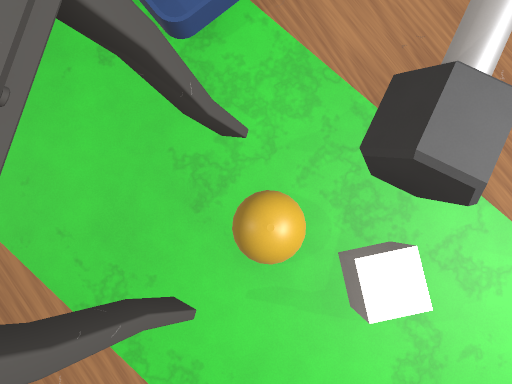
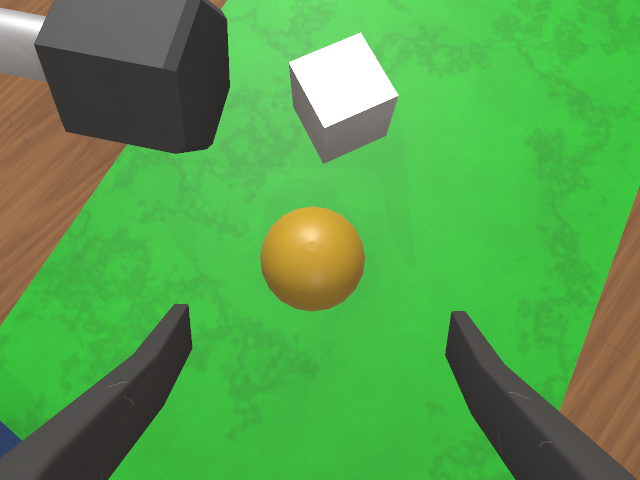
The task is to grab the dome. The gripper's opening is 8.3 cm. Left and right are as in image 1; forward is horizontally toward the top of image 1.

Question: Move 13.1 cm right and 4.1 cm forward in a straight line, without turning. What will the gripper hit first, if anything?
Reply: The dumbbell
